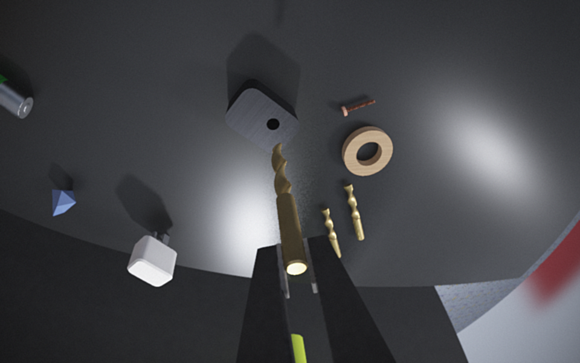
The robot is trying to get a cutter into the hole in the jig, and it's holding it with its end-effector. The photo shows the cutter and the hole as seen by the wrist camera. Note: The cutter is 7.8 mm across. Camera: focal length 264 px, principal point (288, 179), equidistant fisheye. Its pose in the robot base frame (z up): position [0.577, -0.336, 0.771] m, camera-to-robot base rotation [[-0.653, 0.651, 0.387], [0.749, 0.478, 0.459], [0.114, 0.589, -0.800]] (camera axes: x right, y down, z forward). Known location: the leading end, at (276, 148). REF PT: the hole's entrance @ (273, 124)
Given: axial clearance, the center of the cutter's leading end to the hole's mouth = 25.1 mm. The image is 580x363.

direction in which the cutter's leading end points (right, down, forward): [-0.11, -0.59, 0.80]

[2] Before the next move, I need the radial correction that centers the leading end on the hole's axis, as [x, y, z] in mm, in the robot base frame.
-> [-2.0, -2.3, 0.0]
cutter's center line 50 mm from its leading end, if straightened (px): (286, 210)

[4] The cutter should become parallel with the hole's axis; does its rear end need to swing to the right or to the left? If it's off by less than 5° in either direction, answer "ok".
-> ok

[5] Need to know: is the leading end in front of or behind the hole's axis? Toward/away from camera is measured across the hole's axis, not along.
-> behind
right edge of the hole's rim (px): (279, 123)

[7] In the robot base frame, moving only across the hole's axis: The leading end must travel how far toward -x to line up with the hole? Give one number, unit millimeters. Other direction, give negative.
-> 2
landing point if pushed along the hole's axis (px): (273, 128)

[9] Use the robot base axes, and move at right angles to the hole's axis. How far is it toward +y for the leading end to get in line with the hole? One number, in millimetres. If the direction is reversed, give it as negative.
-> -2

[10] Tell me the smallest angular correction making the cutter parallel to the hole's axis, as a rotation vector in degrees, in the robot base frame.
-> [0, 0, 0]
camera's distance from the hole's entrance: 16.5 cm

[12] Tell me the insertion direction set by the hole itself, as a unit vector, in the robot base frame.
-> [0.00, 0.00, -1.00]

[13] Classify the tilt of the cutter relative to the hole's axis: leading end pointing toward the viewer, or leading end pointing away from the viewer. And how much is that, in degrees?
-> 0°
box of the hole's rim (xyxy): [266, 118, 279, 130]
